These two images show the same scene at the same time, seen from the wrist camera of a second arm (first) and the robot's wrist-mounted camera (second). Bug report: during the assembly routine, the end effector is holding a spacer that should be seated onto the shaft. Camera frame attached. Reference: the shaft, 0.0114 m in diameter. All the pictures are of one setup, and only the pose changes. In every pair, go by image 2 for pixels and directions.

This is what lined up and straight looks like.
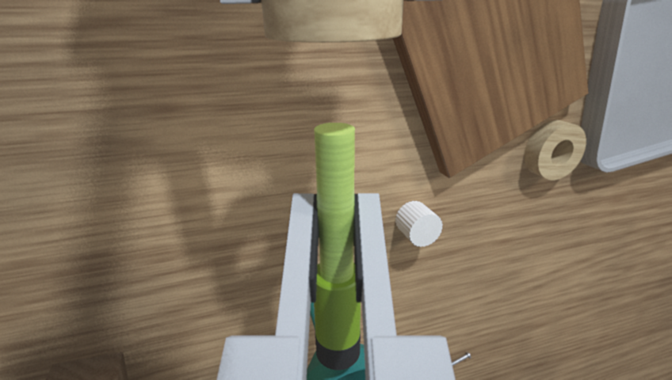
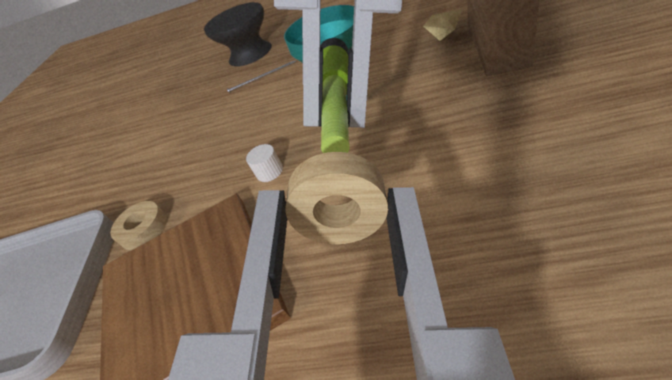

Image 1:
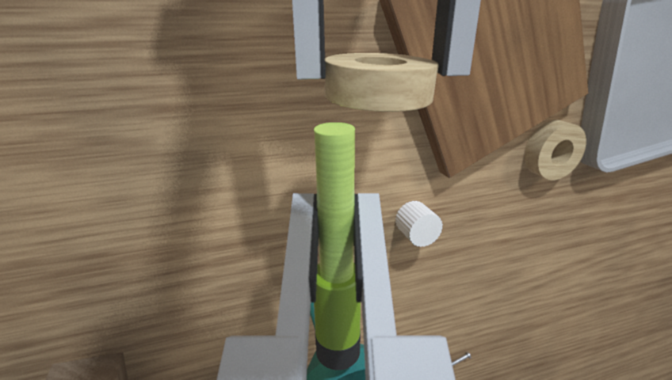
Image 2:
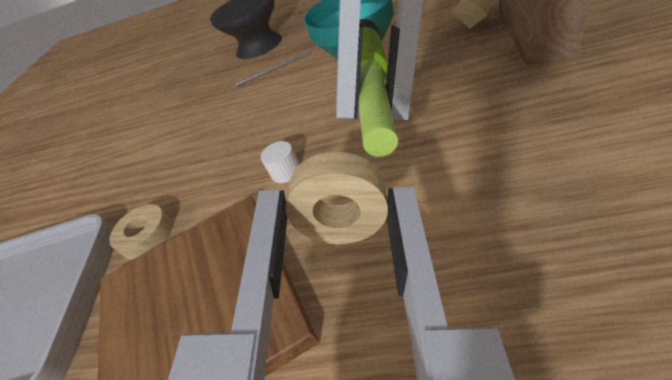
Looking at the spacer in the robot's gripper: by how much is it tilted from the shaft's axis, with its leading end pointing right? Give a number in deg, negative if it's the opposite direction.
+2.2

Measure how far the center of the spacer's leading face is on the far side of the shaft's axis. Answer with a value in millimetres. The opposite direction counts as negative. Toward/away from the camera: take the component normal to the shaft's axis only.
+15.2
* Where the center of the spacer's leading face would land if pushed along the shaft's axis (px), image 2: [337, 181]
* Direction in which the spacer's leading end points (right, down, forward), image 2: [0.02, -0.69, 0.73]
